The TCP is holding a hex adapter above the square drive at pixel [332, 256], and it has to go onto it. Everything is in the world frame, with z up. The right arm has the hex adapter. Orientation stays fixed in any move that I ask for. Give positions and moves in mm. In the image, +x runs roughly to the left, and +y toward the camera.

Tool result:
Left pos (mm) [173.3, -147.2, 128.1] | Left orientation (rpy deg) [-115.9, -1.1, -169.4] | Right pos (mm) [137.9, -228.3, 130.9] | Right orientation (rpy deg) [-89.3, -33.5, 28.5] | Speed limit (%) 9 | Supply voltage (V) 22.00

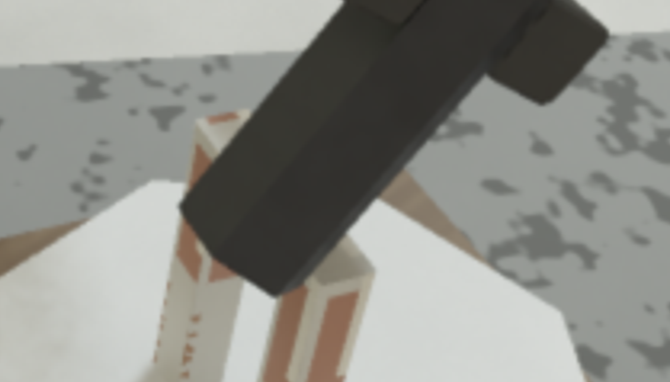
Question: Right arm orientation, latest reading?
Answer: [-89.3, -33.5, 28.5]
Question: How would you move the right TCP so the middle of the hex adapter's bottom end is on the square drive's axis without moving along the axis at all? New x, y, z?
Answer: [128.2, -233.6, 130.9]
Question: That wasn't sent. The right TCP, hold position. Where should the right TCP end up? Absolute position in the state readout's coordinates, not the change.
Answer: [137.9, -228.3, 130.9]
